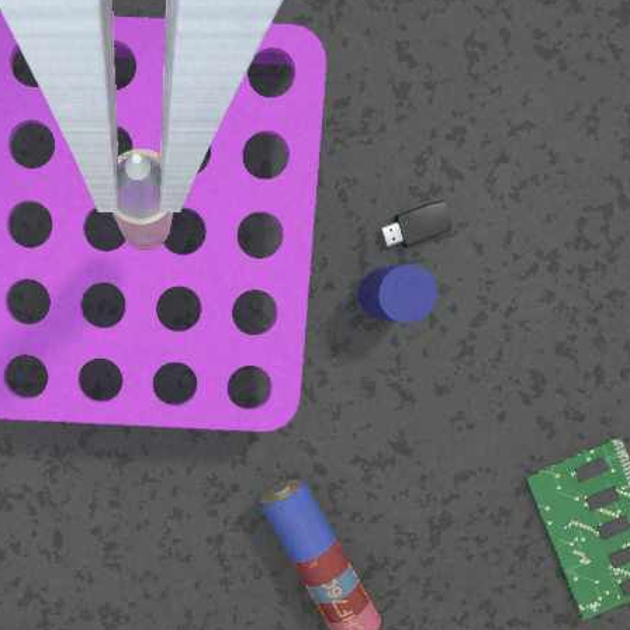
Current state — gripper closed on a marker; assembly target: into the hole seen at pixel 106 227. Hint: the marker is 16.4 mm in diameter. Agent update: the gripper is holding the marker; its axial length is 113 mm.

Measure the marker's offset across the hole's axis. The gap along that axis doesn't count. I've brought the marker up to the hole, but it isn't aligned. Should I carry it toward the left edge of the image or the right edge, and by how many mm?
The left edge, 15 mm

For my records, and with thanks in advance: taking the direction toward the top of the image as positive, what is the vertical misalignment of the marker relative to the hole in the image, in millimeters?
-2 mm

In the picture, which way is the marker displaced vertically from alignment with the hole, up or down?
Down
